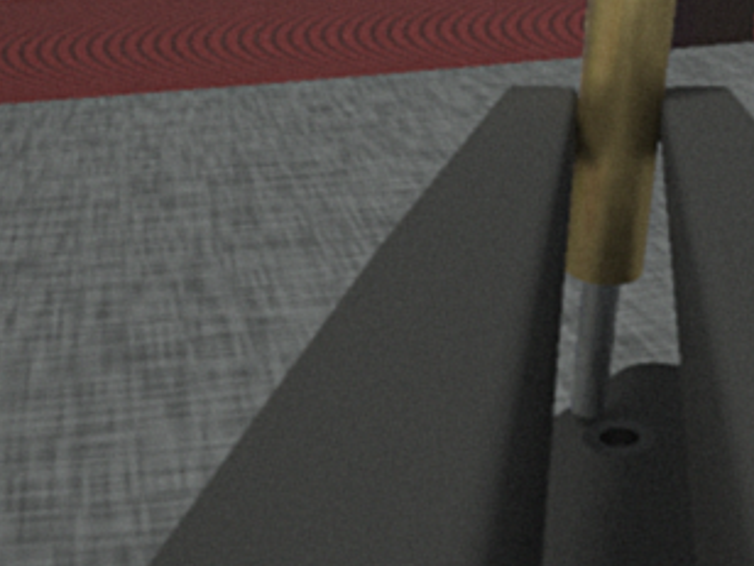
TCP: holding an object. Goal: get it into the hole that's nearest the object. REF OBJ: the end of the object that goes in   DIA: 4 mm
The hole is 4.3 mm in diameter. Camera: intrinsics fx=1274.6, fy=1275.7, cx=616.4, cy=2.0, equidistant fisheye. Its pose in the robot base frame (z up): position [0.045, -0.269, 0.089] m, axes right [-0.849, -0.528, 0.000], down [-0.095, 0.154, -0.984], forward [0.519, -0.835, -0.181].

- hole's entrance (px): (619, 437)
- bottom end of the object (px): (587, 411)
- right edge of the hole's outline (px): (639, 437)
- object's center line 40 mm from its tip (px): (624, 64)
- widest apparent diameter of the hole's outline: 40 px
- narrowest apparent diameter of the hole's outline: 20 px
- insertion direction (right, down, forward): [0.00, 0.98, 0.18]
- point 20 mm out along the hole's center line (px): (619, 267)
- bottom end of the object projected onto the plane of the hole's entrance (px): (587, 423)
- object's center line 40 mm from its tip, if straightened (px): (584, 53)
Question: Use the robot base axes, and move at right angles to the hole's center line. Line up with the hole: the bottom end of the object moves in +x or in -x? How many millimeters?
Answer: -x, 4.6 mm
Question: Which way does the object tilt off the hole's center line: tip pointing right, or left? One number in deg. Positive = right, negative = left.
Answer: -5.7
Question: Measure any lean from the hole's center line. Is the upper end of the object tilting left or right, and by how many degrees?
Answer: Right, 5.7 degrees
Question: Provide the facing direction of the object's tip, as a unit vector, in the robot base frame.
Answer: [0.13, -0.01, -0.99]
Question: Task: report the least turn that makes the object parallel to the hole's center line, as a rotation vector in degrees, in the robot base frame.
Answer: [1, 7, 0]
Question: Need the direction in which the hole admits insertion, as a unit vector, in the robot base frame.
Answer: [0.00, 0.00, -1.00]
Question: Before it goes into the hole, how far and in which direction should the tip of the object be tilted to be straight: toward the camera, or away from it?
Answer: 4.6° toward the camera
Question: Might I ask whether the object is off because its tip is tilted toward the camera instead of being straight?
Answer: No
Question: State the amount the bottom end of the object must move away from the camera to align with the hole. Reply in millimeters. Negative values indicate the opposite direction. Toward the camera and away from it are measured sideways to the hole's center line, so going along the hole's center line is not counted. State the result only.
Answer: -3.1
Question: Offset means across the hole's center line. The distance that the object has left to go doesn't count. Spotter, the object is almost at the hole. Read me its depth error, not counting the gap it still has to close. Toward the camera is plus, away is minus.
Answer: -3.1 mm
